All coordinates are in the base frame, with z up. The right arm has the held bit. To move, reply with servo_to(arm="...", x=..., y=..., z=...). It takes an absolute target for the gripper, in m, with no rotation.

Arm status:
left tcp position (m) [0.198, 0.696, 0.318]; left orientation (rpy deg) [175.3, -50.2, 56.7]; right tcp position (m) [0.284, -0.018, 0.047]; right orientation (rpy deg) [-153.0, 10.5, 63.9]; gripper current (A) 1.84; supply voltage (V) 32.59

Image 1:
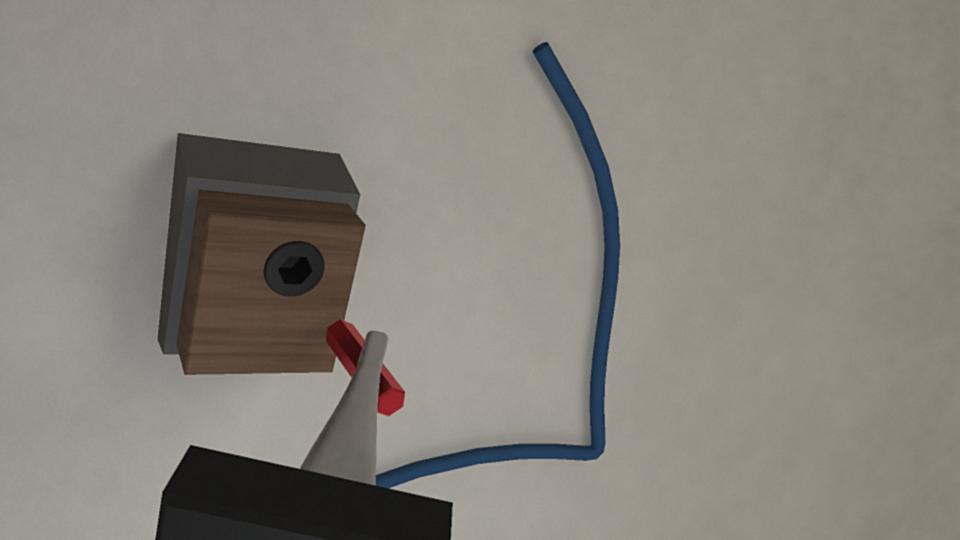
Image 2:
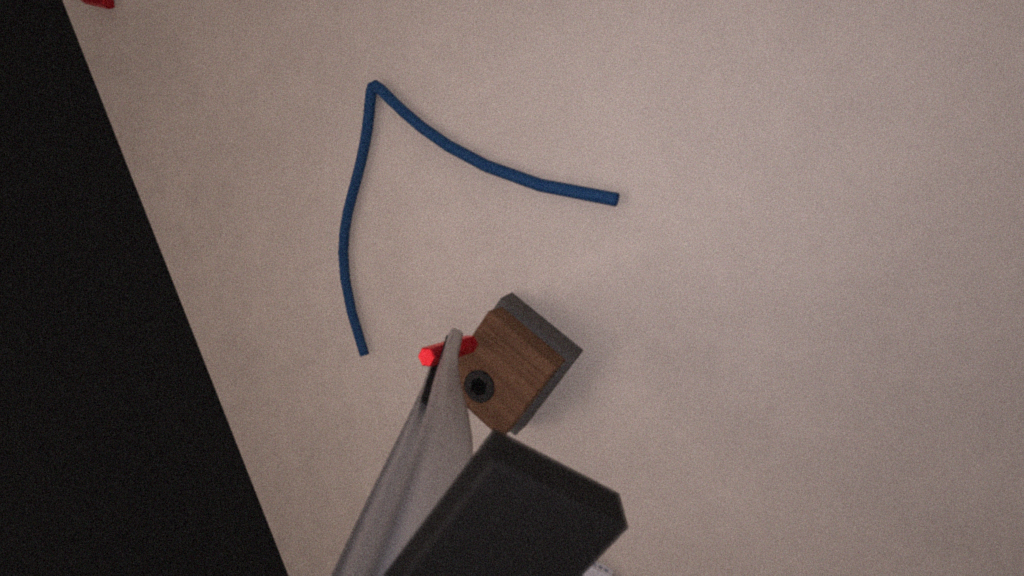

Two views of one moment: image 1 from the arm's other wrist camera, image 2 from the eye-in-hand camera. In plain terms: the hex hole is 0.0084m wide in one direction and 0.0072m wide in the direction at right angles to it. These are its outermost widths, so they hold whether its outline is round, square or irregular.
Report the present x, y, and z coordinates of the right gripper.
[0.284, -0.018, 0.047]
